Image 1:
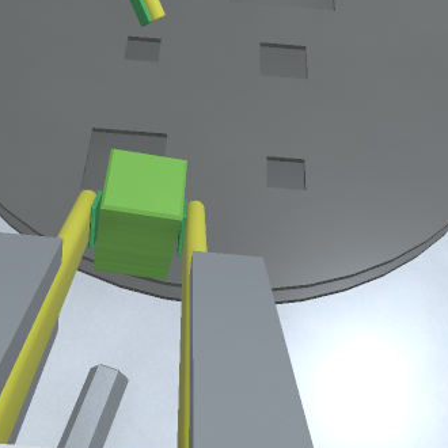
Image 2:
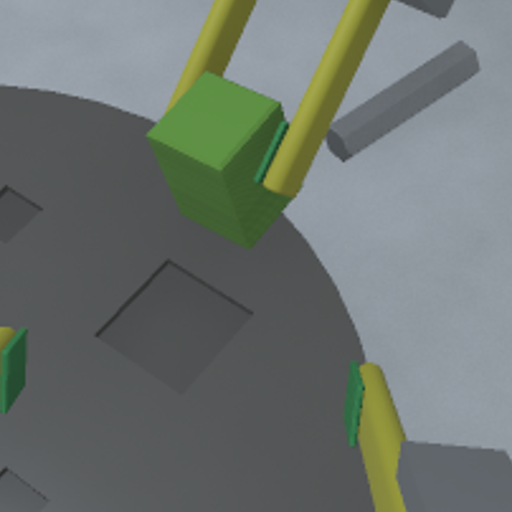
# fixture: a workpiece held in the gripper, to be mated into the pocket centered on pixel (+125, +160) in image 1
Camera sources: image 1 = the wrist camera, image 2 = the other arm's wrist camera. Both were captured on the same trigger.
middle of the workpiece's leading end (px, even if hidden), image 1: (133, 246)
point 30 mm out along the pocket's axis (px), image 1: (121, 101)
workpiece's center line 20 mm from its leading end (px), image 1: (141, 207)
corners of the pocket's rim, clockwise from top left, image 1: (92, 127), (167, 133), (160, 195), (80, 188)
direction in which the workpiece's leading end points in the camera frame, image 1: [-0.18, 0.65, 0.74]
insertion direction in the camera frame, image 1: [-0.06, 0.59, 0.81]
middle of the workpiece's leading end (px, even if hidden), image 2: (242, 202)
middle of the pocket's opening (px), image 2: (174, 324)
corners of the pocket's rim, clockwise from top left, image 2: (167, 258), (254, 312), (181, 395), (93, 335)
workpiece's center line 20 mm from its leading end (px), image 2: (224, 150)
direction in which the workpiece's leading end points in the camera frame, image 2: [0.18, 0.51, 0.84]
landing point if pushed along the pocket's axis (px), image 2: (243, 210)
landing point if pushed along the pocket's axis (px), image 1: (134, 251)
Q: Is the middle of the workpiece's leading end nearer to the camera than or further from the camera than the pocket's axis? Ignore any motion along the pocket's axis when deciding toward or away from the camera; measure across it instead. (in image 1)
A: nearer
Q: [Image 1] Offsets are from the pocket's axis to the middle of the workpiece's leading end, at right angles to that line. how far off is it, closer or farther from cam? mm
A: closer, 37 mm
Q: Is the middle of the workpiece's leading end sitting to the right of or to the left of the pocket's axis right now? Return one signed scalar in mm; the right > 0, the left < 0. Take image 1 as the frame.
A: 1
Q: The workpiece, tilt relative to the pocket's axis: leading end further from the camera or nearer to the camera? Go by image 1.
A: nearer
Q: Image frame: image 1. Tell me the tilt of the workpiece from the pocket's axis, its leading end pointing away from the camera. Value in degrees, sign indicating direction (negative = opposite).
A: -4.0
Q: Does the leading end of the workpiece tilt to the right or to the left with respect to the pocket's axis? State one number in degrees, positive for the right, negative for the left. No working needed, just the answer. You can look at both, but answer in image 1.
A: -7.7
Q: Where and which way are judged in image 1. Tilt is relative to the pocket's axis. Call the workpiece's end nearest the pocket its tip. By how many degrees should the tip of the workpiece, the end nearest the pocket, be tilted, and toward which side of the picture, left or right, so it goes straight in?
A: 7.7° to the right
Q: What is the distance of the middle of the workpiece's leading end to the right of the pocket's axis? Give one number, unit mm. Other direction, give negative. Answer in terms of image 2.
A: 21
